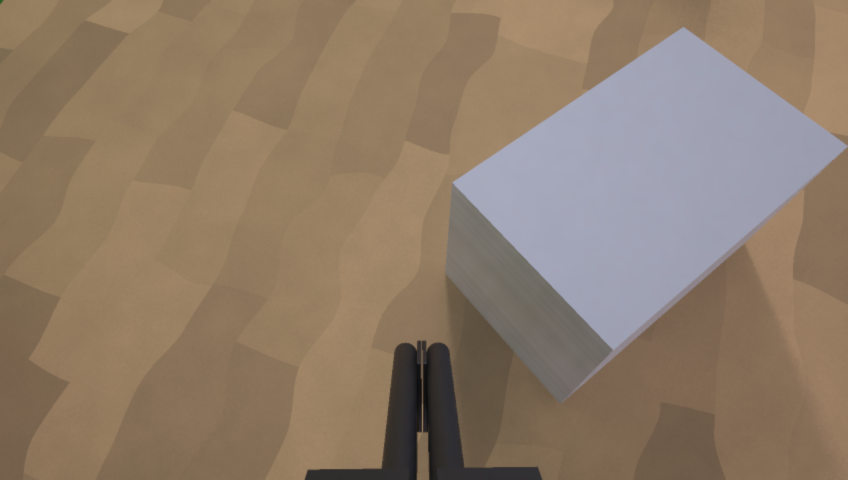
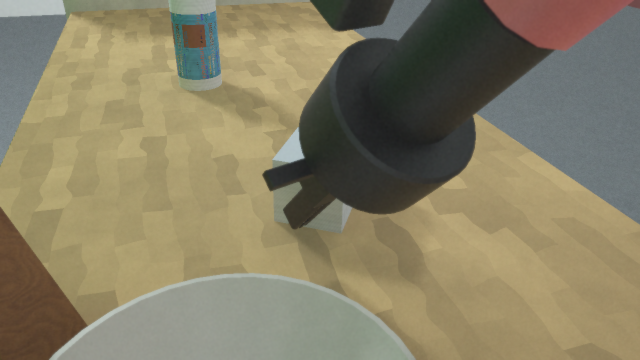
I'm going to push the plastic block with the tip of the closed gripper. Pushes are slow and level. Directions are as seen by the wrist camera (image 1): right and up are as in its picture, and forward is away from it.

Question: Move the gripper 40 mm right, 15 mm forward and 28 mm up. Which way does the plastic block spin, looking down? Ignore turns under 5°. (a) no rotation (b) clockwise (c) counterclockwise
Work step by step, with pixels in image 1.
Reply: The push goes from [422, 372] to [560, 263].
In image 1, it goes mostly right.
The center of mass is at [621, 217]. Projected to the push's height, it's at [624, 211].
The push's line passes through the center of mass.
Pushing right, through the center of mass, slides it with almost no turn.
Answer: a

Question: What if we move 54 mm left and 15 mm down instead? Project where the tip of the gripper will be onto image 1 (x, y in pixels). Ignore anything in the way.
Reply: [215, 431]

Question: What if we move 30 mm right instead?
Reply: [534, 372]
